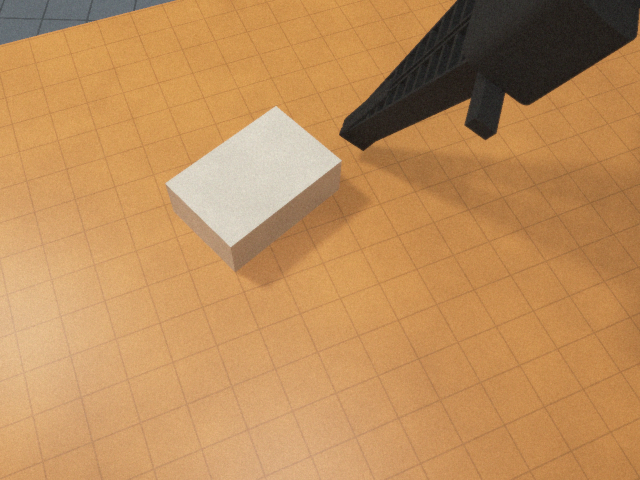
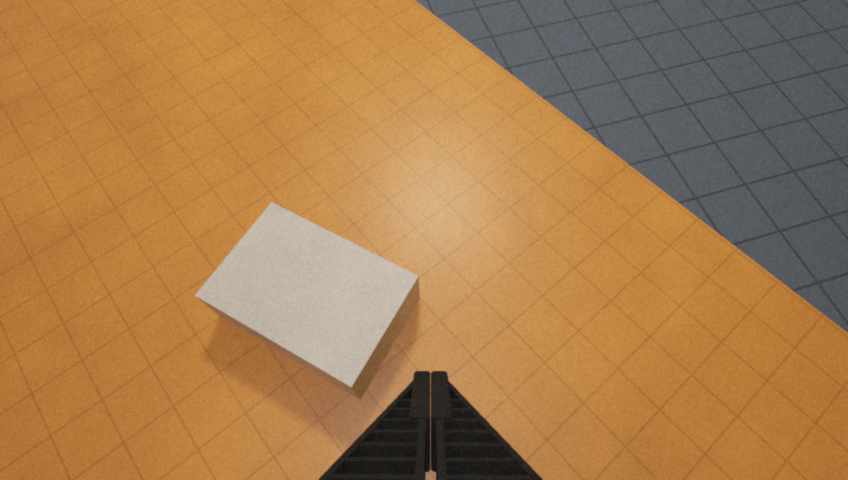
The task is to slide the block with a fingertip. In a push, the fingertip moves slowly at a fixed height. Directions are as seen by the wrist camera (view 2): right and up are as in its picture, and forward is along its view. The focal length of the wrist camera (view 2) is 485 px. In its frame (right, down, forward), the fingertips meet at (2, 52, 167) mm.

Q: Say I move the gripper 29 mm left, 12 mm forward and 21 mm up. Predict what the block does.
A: It slides along with almost no turn.

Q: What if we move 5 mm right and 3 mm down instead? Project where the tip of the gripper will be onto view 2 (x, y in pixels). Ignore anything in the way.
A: (444, 402)
